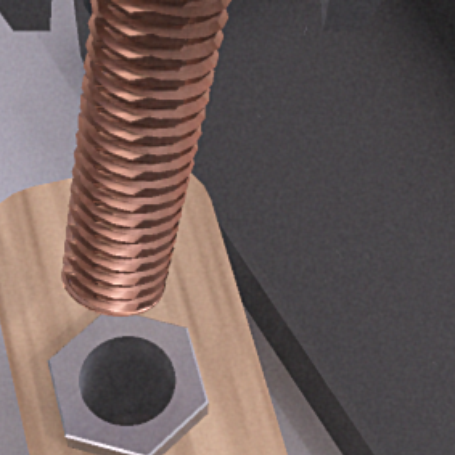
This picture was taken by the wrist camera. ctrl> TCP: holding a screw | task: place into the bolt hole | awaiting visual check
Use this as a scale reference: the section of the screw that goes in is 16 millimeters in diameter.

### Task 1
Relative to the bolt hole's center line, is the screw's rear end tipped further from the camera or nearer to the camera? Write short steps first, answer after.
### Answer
Tip at (112, 282)
30 mm back along its center line: (143, 101)
If it were straight, that would be at (97, 163)
The difference has a component of 68.1 px further from the camera
At about 6.99 px/mm, that's 68.1 / 6.99 = 9.7 mm
Its rear end leans asin(9.7 / 30) = 19° that way, so its tip points nearer to the camera
Answer: Further
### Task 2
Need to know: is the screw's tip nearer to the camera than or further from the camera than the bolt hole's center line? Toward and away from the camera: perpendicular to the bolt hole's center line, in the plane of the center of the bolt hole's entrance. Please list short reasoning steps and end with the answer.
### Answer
Tip at (112, 282), bolt hole at (127, 380)
Gap along the axis ≈ 26.0 mm
Pushed straight in, it lands at (121, 353)
Its miss has a component of 27.3 px further from the camera
Scale that way ≈ 5.33 px/mm
Offset = 27.3 / 5.33 = 5.1 mm
Answer: Further
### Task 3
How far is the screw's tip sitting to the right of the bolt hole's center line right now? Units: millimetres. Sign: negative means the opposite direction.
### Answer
-0.4
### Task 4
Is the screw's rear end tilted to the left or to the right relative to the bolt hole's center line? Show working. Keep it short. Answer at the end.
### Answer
Tip at (112, 282)
30 mm back along its center line: (143, 101)
If it were straight, that would be at (97, 163)
The difference has a component of 54.3 px to the right
At about 8.15 px/mm, that's 54.3 / 8.15 = 6.7 mm
Its rear end leans asin(6.7 / 30) = 13° that way, so its tip points to the left
Answer: Right
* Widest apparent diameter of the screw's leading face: 97 px
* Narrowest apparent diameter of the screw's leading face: 65 px
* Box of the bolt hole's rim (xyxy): [79, 336, 175, 425]
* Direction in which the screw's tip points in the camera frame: [-0.18, 0.60, 0.78]
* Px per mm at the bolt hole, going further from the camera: 5.4
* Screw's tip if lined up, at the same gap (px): (119, 313)
